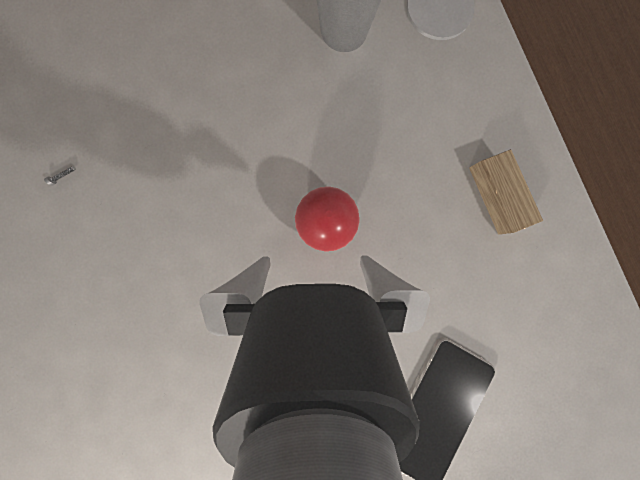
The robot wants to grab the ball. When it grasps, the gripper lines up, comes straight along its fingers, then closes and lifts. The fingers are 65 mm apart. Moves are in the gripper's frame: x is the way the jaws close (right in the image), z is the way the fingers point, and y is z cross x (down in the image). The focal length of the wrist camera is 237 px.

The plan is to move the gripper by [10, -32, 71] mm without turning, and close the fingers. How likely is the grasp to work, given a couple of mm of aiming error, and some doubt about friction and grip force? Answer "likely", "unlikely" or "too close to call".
unlikely
